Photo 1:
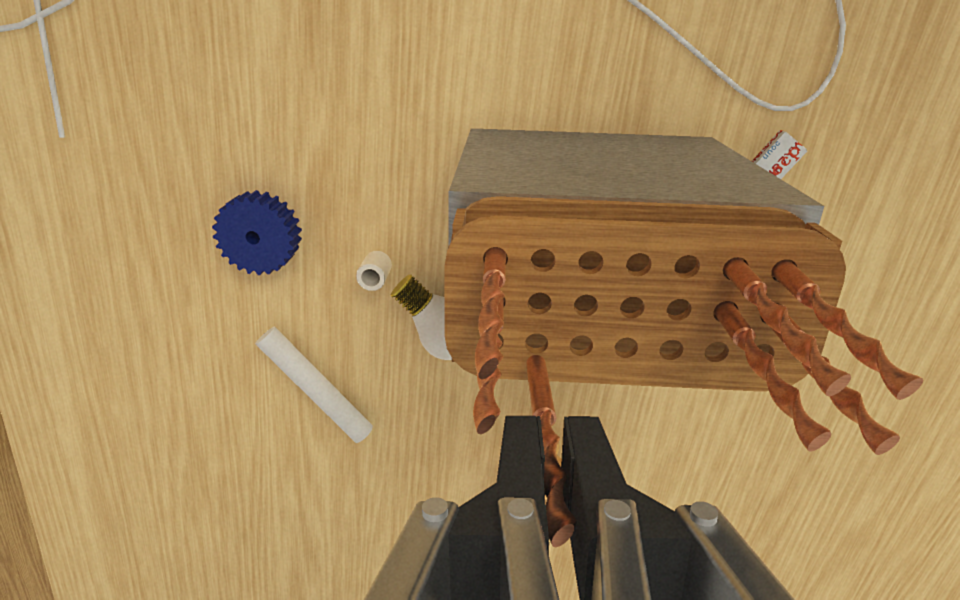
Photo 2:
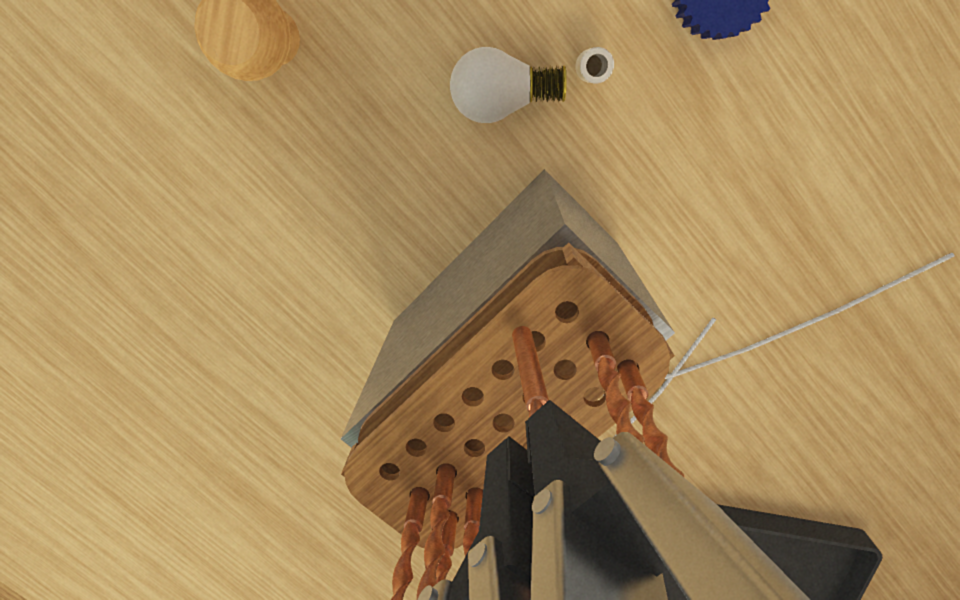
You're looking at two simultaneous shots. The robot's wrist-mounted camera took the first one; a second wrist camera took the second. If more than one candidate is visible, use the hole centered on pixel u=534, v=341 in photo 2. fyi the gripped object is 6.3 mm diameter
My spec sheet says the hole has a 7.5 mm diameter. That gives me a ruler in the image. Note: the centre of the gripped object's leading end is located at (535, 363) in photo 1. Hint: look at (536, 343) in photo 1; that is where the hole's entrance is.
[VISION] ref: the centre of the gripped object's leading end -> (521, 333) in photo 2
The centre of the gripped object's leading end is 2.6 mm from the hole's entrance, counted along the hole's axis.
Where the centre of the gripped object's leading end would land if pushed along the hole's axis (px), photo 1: (535, 358)
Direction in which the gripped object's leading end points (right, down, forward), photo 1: [0.03, -0.29, 0.96]
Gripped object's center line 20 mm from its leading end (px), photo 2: (529, 369)
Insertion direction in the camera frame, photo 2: [0.04, -0.36, 0.93]
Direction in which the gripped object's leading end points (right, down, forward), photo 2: [-0.05, -0.46, 0.89]
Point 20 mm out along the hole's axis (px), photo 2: (537, 370)

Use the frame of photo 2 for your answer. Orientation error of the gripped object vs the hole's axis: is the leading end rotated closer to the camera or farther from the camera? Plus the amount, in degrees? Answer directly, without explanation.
7 degrees closer

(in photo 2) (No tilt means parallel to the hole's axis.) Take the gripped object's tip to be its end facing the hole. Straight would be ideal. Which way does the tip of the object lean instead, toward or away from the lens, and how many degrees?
Toward the lens, 7°

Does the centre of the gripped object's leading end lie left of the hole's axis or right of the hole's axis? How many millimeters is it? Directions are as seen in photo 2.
3.8 mm left

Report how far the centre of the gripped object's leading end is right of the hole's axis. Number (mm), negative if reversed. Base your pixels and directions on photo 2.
-3.8
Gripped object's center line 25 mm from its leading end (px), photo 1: (541, 397)

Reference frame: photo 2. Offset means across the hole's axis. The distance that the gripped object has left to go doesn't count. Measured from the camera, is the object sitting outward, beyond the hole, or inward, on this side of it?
Inward
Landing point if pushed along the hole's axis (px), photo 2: (521, 330)

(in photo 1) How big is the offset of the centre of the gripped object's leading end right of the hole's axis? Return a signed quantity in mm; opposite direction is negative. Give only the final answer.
-0.7

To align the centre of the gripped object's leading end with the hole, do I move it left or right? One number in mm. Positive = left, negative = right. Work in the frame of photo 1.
-0.7
